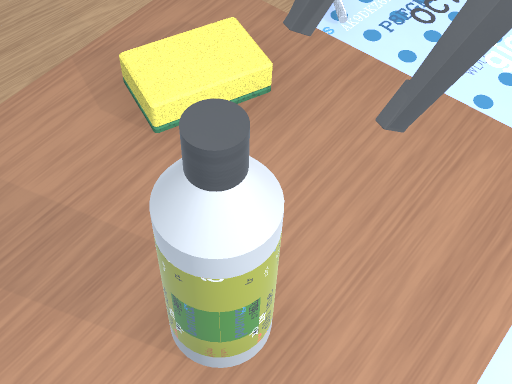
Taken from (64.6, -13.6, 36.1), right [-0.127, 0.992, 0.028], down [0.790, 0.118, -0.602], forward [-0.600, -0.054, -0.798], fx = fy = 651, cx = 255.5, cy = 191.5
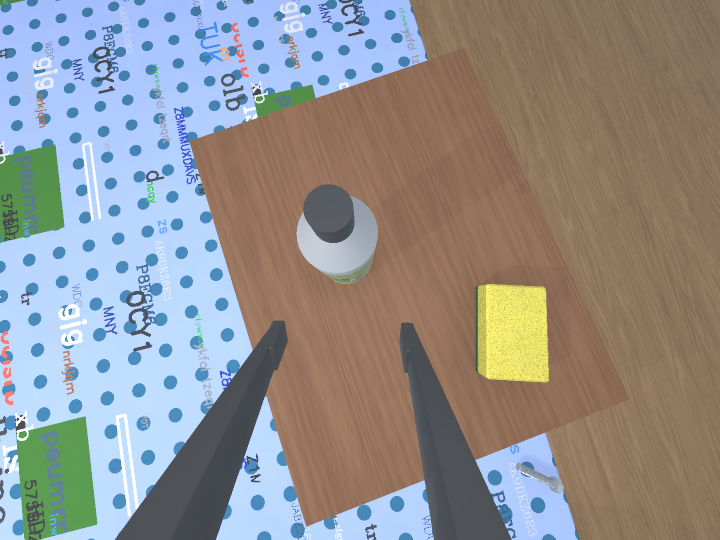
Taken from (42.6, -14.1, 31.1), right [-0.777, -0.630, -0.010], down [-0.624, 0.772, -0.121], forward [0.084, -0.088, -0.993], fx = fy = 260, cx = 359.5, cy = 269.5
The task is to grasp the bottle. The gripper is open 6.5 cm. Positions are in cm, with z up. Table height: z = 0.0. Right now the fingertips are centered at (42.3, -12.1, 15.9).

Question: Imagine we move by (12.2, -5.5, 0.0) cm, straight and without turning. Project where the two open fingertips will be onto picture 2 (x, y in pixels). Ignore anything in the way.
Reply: (197, 138) and (300, 139)

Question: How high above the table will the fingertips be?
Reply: 15.9 cm

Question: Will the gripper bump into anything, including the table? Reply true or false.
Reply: true
